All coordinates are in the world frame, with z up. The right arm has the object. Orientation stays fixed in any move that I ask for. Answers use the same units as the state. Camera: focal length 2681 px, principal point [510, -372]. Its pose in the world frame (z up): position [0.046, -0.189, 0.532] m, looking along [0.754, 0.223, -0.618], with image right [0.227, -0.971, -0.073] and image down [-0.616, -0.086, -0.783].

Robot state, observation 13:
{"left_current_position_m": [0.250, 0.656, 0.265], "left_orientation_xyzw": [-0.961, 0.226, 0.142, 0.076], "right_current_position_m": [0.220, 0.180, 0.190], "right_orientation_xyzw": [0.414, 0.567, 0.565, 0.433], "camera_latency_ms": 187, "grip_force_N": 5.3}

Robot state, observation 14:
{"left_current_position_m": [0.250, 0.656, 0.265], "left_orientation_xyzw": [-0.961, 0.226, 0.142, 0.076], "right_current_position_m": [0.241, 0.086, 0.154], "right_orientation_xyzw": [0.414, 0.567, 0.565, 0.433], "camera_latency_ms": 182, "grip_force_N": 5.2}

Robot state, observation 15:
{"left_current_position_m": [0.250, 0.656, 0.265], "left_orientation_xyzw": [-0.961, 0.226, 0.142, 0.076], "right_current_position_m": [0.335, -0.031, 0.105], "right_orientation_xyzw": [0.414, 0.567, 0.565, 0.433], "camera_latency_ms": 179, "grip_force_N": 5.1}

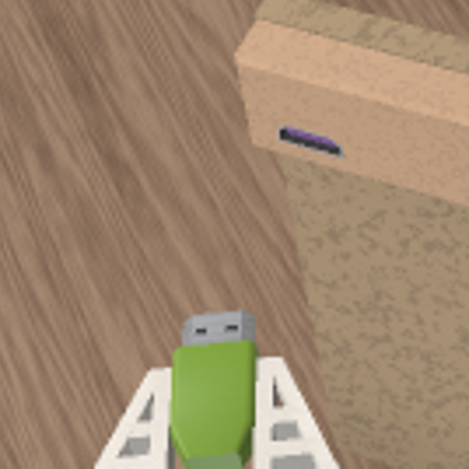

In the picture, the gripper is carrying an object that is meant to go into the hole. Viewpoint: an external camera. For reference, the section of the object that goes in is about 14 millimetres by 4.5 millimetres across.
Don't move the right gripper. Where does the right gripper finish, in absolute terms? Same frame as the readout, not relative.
[0.335, -0.031, 0.105]
